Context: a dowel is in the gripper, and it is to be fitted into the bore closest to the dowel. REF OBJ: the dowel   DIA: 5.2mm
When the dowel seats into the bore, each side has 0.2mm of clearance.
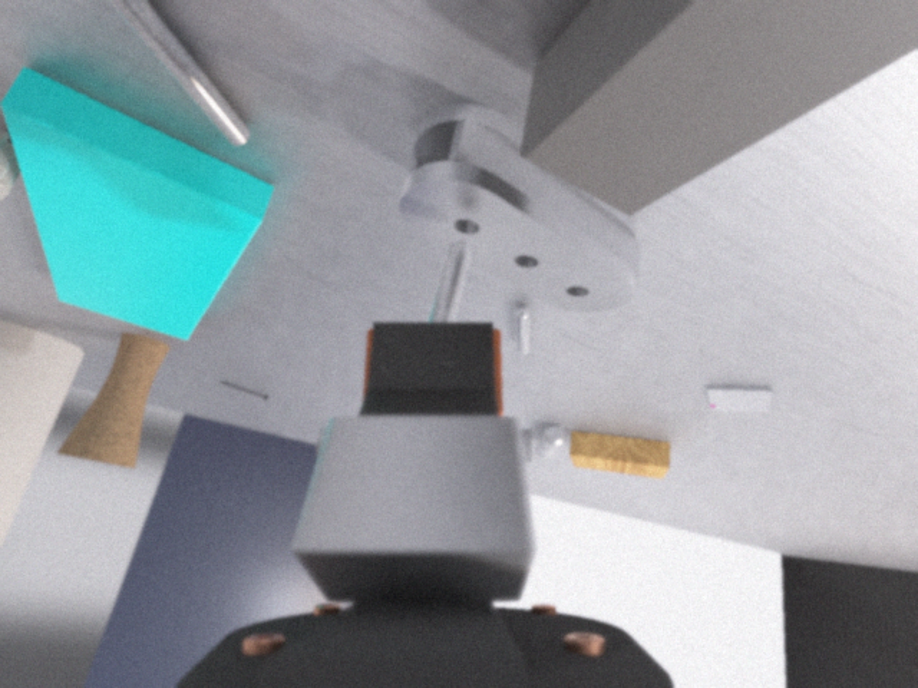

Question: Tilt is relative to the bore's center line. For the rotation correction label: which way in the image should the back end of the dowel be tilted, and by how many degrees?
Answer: Right, 2°
